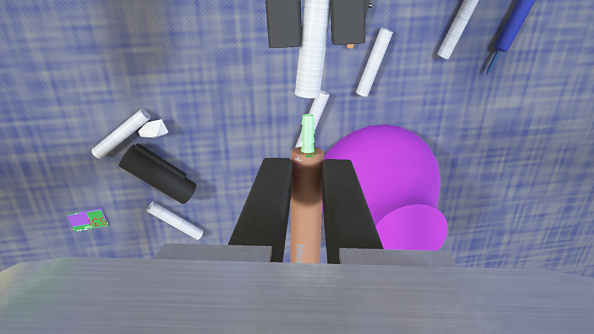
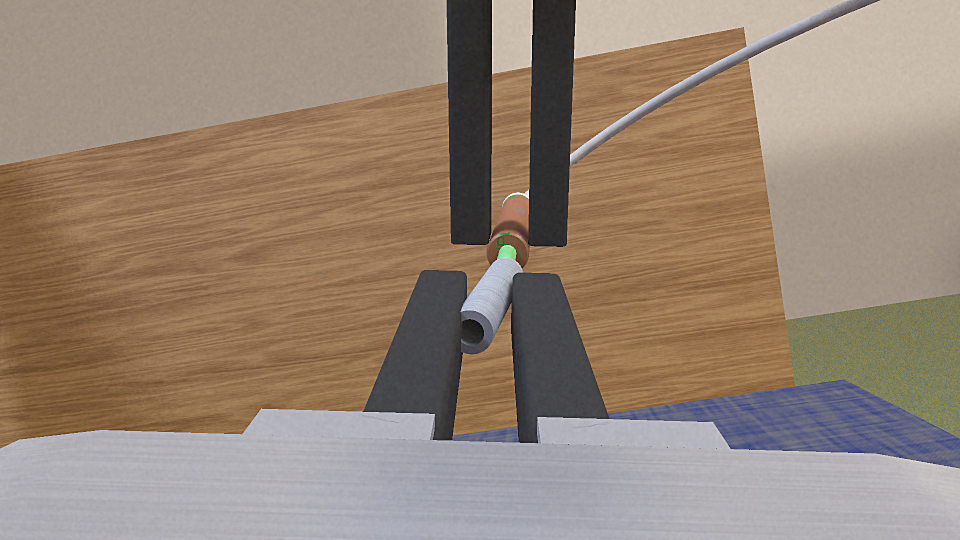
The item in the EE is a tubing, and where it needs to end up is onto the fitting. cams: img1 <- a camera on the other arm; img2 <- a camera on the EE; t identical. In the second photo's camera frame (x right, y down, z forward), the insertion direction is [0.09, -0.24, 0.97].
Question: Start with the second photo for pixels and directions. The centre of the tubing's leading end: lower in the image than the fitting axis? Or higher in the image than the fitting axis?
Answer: Lower

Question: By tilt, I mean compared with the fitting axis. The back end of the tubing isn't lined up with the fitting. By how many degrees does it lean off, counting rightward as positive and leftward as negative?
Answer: -5°

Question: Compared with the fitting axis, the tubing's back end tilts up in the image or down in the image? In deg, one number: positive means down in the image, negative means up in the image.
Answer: 0

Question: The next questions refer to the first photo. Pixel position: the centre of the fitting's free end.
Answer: (308, 115)

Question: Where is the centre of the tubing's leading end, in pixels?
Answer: (307, 95)

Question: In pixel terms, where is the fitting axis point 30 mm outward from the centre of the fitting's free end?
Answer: (310, 26)

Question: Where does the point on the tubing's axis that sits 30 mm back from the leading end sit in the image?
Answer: (317, 5)

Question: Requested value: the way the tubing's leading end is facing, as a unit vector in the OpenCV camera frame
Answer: [-0.11, 0.93, 0.36]

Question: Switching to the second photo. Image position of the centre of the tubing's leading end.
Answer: (506, 274)

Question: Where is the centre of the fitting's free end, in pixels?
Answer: (505, 264)

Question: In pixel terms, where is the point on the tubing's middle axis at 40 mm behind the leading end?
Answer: (476, 322)

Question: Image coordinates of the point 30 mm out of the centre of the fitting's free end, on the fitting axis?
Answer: (497, 296)

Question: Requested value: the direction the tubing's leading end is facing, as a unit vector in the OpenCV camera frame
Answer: [0.18, -0.23, 0.96]

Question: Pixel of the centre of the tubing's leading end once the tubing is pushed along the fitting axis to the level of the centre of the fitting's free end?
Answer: (507, 267)

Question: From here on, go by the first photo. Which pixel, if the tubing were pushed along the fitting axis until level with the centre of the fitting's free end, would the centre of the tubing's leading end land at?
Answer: (306, 114)
